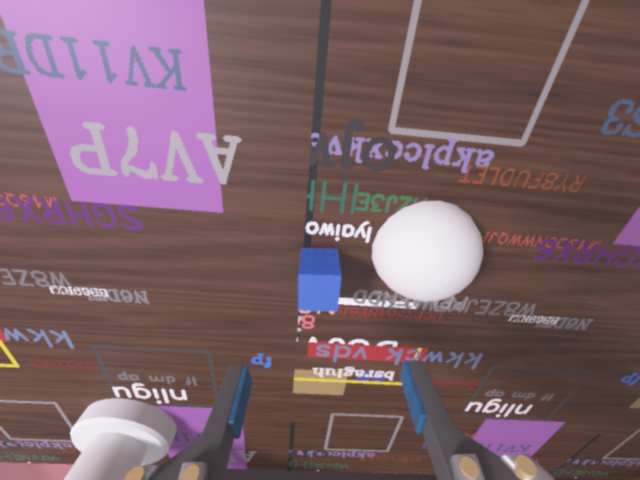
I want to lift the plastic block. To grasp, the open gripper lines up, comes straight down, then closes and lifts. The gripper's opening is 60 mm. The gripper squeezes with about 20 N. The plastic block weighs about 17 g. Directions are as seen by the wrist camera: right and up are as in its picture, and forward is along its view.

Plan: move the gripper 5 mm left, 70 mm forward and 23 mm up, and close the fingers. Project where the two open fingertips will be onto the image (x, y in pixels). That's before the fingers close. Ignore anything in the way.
[271, 285] and [361, 282]

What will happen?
It's held firmly, and lifts cleanly.

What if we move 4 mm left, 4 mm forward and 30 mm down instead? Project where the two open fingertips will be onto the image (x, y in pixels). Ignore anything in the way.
[242, 443] and [388, 438]
